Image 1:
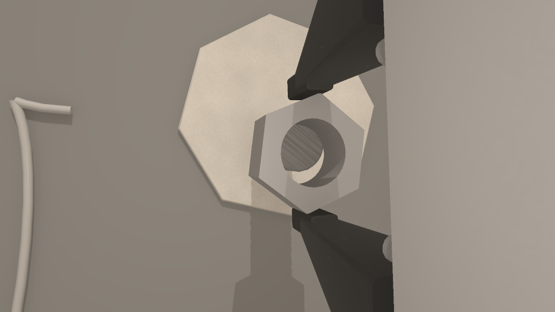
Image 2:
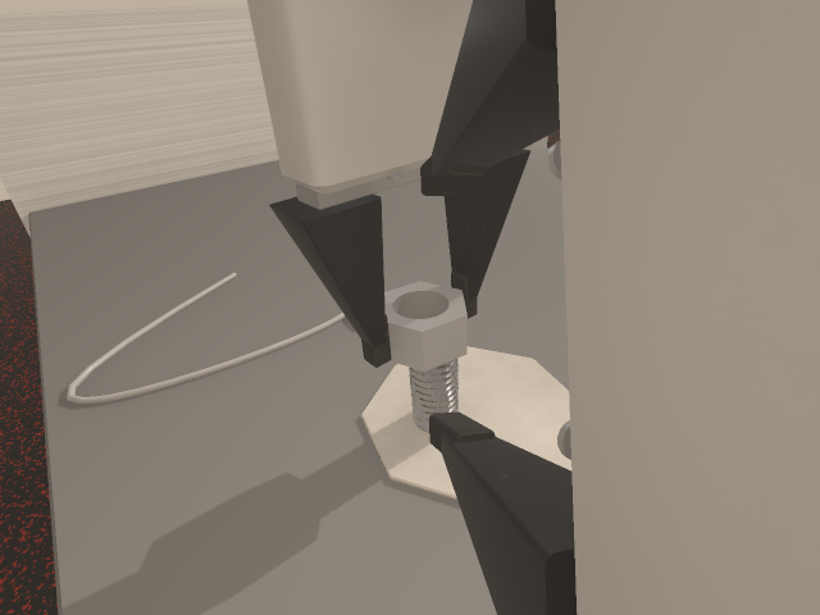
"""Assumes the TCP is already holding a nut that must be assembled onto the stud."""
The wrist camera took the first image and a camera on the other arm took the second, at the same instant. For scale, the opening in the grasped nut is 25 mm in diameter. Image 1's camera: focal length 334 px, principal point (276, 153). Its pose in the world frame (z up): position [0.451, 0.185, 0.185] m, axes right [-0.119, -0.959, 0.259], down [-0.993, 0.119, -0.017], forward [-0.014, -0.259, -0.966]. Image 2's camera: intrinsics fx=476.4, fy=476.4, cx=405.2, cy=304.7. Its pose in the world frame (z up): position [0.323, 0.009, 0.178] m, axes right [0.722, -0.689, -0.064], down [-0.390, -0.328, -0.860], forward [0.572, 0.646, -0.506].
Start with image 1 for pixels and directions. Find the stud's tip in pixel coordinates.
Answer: (298, 144)

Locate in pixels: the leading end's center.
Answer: (296, 154)

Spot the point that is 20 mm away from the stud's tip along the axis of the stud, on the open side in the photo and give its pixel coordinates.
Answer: (316, 141)

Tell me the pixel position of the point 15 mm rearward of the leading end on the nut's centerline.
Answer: (308, 153)

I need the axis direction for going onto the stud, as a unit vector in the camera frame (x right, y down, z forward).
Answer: [-0.26, 0.02, 0.97]

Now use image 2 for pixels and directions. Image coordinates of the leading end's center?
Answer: (422, 342)

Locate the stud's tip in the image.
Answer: (432, 343)

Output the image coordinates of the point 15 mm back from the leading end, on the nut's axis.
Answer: (421, 314)

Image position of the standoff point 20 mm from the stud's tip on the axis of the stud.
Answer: (430, 306)

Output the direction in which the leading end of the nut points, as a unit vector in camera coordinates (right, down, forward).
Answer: [0.06, 0.86, 0.50]

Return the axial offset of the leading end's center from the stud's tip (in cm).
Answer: 0.18 cm

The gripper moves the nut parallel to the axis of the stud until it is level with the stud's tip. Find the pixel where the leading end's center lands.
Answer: (422, 345)

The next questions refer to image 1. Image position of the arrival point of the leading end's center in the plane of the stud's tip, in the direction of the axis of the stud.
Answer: (294, 154)

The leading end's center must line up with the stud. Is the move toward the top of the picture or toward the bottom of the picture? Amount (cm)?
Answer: up, 0.41 cm

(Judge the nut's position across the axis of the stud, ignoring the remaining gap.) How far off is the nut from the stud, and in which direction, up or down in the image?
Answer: 4.1 mm down

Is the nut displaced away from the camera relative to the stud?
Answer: No

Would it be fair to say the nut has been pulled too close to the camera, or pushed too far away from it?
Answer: pulled

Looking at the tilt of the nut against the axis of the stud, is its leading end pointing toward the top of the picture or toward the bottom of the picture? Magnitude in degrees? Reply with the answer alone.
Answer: down, 1°

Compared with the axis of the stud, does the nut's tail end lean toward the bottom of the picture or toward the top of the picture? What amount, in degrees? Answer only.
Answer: up, 1°

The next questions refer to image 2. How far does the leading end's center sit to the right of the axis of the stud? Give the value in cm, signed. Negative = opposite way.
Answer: -0.45

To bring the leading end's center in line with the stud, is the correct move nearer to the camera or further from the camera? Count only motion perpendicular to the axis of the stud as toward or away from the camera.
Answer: further

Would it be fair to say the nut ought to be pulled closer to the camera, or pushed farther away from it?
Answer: pushed
